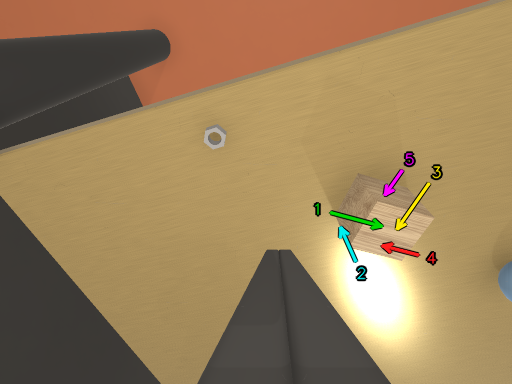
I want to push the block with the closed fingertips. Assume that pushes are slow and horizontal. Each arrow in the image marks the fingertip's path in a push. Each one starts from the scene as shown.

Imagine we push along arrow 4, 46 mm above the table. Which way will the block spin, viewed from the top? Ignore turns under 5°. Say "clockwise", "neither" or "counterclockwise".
clockwise

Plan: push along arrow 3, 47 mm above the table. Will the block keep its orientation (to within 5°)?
No

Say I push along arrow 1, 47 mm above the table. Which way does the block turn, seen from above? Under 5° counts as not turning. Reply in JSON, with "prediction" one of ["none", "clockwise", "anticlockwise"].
{"prediction": "none"}
